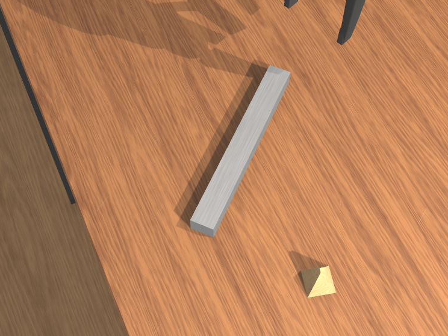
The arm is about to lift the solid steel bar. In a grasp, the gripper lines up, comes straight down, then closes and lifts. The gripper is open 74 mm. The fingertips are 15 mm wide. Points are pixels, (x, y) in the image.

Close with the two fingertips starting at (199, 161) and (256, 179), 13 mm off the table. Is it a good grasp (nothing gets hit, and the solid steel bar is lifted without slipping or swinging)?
No.
